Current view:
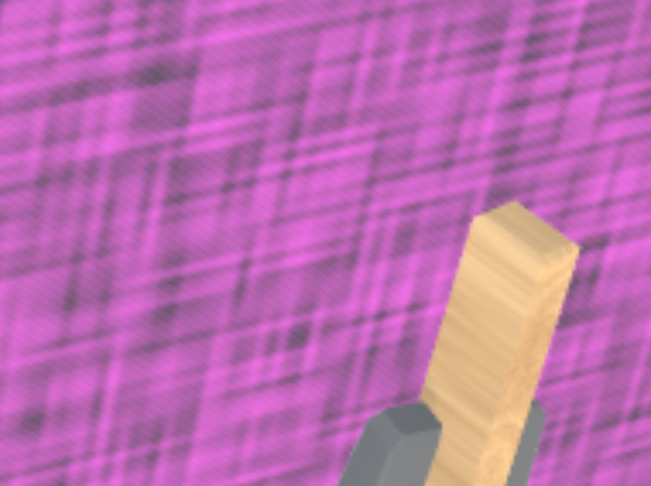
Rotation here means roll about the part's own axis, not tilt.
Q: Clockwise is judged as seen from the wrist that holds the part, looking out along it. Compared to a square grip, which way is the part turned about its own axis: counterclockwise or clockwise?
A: Clockwise
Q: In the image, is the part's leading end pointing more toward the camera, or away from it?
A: Toward
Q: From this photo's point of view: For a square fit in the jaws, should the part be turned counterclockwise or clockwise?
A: Clockwise
